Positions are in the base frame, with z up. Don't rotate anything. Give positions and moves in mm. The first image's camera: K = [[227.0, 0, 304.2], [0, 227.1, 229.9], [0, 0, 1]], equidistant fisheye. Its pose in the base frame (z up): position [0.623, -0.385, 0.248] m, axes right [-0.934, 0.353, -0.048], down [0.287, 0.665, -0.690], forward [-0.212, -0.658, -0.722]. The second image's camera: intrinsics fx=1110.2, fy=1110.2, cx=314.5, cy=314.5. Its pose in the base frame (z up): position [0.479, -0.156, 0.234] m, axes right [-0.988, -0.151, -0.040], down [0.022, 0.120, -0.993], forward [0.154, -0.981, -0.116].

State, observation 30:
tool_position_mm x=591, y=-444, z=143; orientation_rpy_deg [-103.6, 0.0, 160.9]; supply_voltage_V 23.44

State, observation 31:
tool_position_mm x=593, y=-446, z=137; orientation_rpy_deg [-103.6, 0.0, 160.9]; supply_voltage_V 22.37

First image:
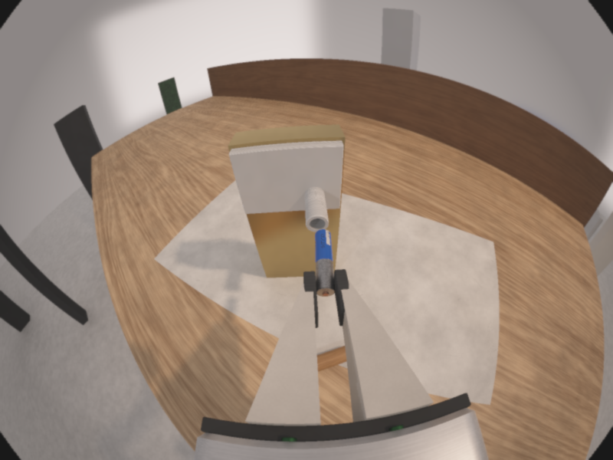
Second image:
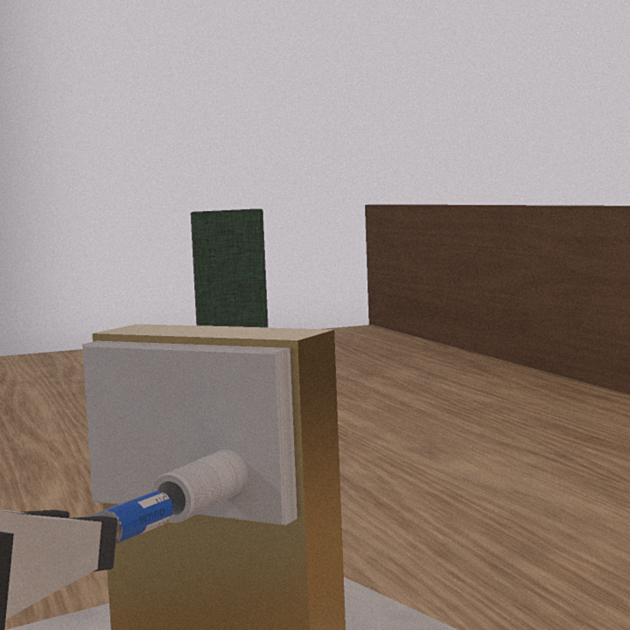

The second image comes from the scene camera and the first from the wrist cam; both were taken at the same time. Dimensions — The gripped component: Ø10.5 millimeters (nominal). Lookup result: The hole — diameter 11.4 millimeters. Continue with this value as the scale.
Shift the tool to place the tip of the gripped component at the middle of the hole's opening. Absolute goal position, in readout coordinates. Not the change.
x=593, y=-456, z=137
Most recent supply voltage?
22.37 V
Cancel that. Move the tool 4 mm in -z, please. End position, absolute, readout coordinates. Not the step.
x=593, y=-446, z=133
